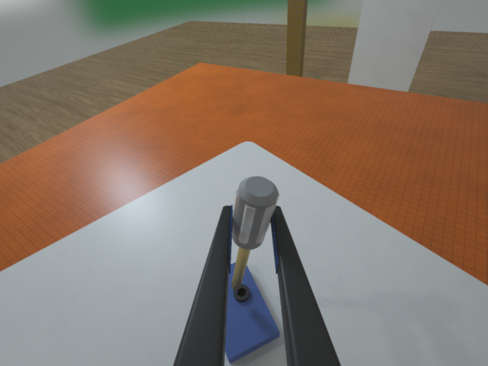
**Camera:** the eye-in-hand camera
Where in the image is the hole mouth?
(241, 292)
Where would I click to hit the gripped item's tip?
(235, 286)
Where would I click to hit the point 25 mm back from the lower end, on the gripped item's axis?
(238, 273)
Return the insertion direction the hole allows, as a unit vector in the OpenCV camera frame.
[0.09, 0.72, 0.68]
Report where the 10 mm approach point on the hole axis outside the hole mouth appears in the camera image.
(240, 287)
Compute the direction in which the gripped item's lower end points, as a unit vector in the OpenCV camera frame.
[-0.12, 0.69, 0.71]
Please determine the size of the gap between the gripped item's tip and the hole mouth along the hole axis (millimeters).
9.8 mm
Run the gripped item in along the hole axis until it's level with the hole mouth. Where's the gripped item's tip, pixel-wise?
(237, 291)
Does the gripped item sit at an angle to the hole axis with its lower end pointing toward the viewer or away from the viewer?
away
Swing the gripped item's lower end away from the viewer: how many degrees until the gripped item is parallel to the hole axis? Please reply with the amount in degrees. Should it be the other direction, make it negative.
-5
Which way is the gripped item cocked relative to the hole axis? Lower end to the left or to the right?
left
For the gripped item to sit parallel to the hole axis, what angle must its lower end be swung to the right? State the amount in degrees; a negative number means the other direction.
11
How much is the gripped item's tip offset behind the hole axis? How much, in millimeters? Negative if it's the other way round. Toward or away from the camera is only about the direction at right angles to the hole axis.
1.7
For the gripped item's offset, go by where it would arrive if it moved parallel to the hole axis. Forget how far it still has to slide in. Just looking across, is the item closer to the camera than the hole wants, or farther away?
farther away
